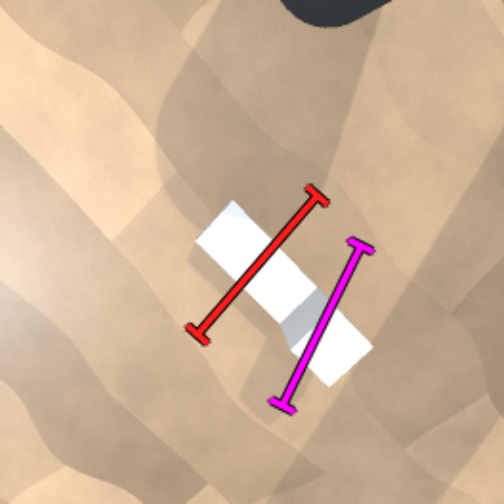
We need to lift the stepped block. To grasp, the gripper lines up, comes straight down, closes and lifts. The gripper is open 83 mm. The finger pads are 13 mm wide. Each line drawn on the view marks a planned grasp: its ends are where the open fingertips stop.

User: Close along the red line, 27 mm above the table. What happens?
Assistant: The fingers miss it, and close on air.
